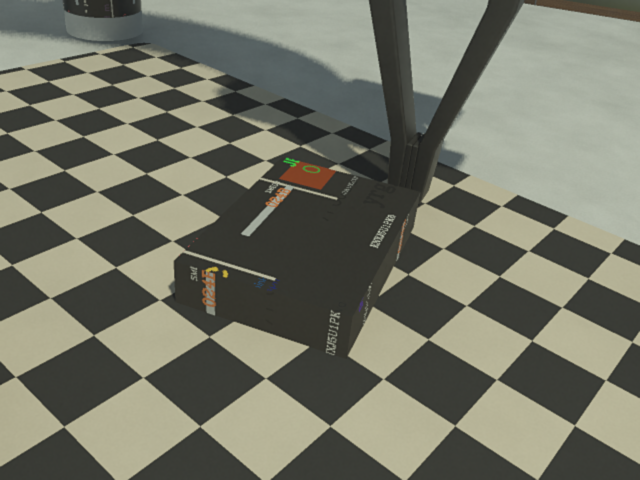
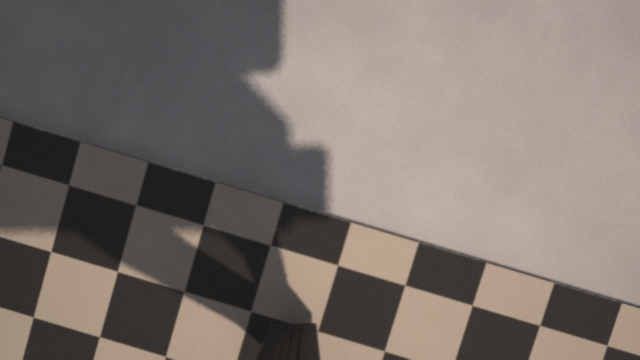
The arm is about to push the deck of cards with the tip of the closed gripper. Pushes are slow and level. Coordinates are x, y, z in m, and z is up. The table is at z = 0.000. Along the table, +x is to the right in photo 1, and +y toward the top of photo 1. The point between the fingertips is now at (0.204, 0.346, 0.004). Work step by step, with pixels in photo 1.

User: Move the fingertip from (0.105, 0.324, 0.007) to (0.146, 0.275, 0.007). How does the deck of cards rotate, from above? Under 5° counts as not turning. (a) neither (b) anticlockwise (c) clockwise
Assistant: Center of mass: (309, 242)
Path: (167, 194) to (261, 277)
Looking along the push, its line passes 0.026 m right of the center of mass.
Pushing on the right turns it counterclockwise.
Answer: b
